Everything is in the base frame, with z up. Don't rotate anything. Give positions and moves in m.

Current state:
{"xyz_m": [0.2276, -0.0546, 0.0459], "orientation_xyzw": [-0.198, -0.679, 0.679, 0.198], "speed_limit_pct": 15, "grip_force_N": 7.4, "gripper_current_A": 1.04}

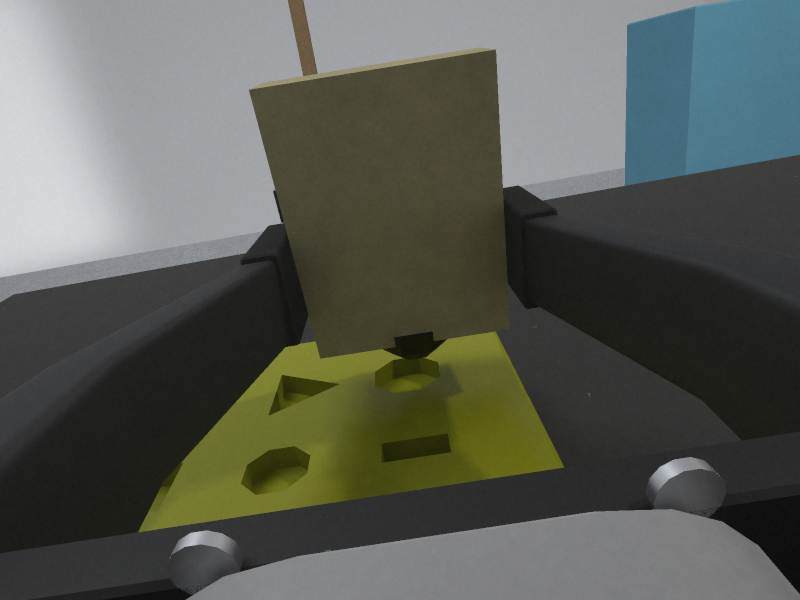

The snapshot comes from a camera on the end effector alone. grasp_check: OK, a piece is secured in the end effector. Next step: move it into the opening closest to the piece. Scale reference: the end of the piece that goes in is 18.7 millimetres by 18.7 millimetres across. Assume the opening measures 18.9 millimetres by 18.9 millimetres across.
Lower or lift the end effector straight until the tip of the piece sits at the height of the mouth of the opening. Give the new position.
[0.2276, -0.0546, 0.0367]

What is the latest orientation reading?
[-0.198, -0.679, 0.679, 0.198]
